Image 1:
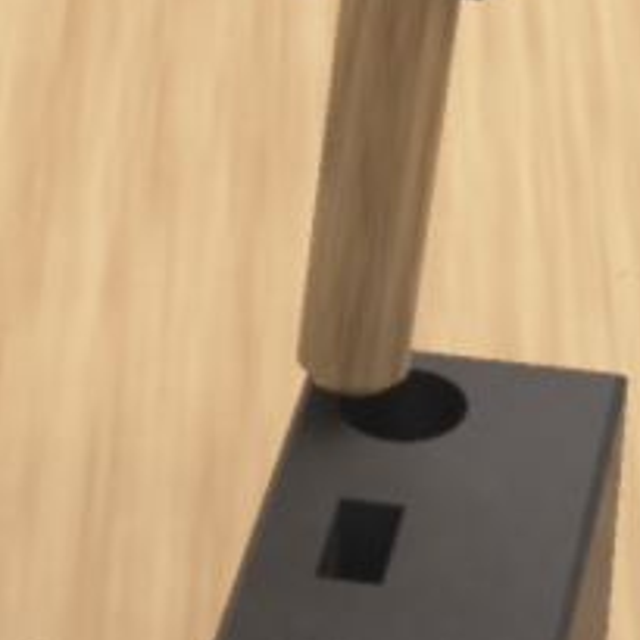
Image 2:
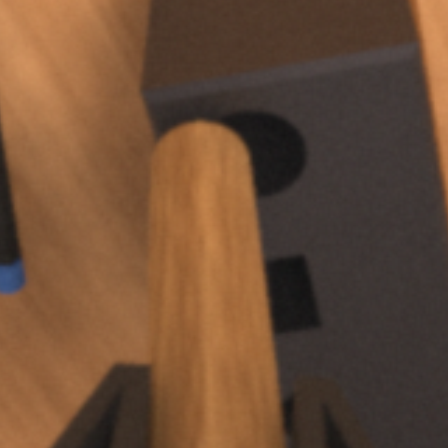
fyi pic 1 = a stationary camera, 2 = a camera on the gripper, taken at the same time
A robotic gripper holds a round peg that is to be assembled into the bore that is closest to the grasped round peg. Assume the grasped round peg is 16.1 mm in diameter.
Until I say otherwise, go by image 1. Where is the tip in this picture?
[350, 373]
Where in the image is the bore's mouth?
[403, 404]
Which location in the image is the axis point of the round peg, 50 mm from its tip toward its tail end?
[394, 47]
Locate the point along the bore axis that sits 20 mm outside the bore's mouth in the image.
[406, 286]
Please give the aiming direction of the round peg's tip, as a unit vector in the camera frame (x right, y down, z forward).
[-0.08, 0.81, 0.58]
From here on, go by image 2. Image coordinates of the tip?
[200, 159]
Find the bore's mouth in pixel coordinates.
[251, 155]
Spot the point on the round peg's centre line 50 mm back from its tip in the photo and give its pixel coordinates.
[210, 360]
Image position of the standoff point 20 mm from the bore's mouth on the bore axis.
[253, 236]
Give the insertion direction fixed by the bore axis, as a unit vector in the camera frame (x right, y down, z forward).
[0.02, -0.52, 0.85]
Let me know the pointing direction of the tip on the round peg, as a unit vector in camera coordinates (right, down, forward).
[-0.03, -0.40, 0.92]
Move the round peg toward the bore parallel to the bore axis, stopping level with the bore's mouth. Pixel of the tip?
[200, 150]
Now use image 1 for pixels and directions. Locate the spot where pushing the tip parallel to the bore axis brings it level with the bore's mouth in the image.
[350, 387]
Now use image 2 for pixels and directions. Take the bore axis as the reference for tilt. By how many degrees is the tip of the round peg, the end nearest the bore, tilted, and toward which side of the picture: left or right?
3° to the left
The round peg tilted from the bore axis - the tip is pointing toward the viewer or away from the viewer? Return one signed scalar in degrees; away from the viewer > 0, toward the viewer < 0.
8
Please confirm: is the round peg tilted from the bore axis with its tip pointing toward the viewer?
no
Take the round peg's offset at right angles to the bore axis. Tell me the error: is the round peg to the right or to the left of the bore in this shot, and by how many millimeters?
To the left, 8.6 millimeters
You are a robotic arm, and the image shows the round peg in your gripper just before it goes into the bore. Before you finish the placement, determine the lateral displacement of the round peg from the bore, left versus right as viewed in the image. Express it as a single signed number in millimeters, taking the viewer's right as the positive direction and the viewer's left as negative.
-8.6 mm
